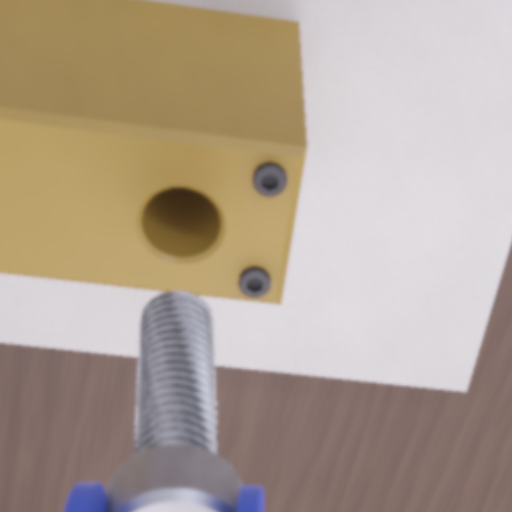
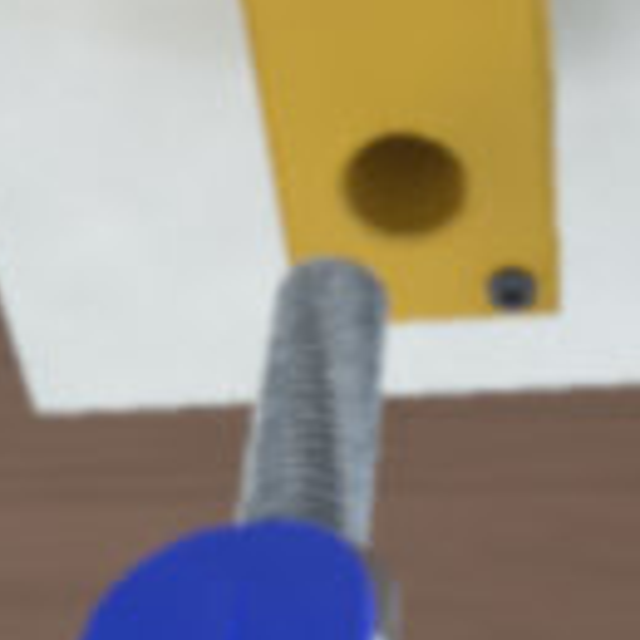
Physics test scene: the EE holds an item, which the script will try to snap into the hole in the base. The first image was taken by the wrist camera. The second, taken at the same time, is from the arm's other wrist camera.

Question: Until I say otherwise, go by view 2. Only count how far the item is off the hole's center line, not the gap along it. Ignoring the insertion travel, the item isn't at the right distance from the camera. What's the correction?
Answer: Bring it closer to the camera.

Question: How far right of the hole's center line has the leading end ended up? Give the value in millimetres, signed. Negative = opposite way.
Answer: -6.4

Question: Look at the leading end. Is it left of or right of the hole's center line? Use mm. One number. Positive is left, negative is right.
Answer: +6.4

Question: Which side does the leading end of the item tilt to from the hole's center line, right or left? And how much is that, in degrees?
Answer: right, 1°

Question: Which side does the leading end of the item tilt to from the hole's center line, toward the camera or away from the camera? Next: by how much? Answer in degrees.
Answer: toward, 3°

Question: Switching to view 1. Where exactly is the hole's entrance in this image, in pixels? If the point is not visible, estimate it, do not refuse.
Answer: (181, 225)

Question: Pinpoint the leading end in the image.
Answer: (177, 319)

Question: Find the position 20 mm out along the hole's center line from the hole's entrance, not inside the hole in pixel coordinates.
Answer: (174, 290)

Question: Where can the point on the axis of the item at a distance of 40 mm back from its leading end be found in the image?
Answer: (175, 491)

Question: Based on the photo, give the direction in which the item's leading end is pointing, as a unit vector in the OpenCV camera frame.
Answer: [-0.08, -0.68, 0.73]

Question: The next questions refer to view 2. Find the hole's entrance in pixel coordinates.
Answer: (404, 190)

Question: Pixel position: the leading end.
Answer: (333, 298)

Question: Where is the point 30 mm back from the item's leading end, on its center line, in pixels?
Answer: (305, 507)

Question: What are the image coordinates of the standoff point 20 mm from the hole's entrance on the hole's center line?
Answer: (395, 300)

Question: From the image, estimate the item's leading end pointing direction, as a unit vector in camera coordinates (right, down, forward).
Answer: [0.03, -0.73, 0.68]

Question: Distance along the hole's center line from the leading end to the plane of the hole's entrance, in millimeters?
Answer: 18.0 mm

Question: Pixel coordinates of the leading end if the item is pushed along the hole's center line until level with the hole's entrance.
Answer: (344, 200)

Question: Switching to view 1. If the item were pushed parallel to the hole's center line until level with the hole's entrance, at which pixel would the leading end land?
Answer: (182, 260)
